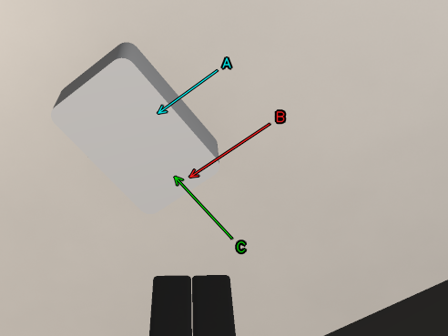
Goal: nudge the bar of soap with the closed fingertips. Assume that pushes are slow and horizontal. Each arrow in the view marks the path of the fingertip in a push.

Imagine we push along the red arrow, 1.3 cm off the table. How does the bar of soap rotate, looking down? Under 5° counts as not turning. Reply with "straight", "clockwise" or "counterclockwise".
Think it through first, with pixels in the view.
The push goes from (269, 124) to (190, 176).
In the view, it goes mostly left.
The center of mass is at (138, 131).
The push's line passes below the center of mass.
Pushing left, below the center of mass, turns it clockwise.
Answer: clockwise
